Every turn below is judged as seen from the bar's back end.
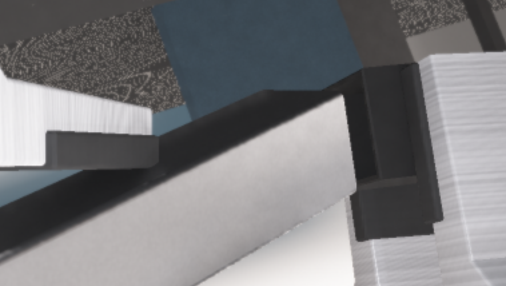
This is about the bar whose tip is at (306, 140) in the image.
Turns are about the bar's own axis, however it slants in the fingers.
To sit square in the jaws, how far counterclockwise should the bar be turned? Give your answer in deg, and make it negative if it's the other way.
4.9
